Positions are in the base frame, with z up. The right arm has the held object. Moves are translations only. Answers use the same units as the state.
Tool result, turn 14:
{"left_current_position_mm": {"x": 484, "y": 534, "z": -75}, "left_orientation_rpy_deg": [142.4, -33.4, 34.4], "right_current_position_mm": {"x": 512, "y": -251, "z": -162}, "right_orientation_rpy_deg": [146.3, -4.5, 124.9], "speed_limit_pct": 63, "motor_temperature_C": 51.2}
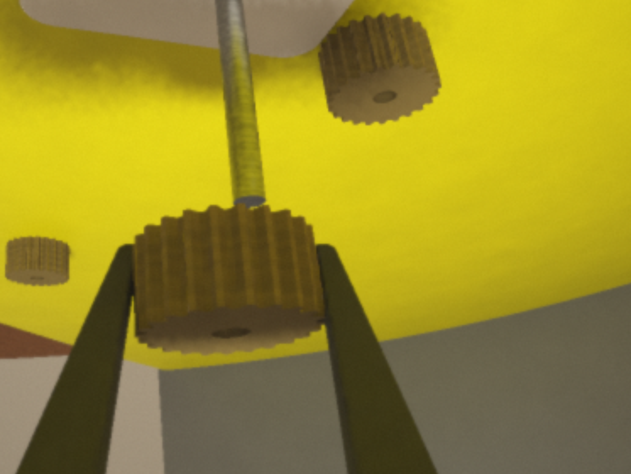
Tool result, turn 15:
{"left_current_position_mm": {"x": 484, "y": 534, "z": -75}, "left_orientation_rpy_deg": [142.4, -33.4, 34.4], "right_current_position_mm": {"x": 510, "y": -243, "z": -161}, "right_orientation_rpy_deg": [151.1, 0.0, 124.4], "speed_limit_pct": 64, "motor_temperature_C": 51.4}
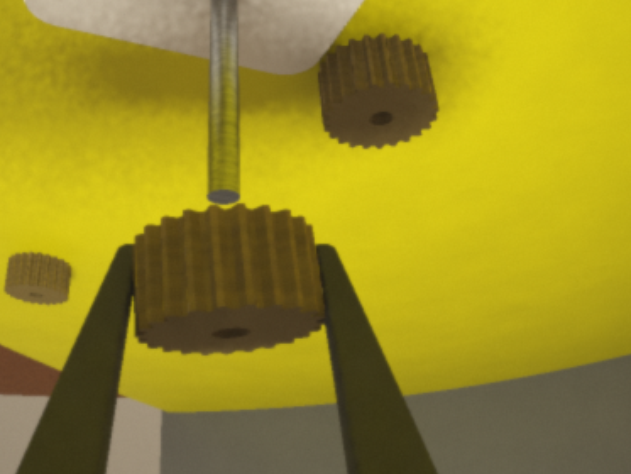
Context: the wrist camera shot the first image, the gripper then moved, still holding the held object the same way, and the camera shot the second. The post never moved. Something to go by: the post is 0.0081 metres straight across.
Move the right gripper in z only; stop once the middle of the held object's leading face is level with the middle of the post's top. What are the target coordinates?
{"x": 510, "y": -243, "z": -175}
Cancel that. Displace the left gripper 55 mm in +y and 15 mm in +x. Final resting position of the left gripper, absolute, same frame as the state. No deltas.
{"x": 499, "y": 589, "z": -75}
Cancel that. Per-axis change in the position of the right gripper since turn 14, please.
{"x": -2, "y": 8, "z": 1}
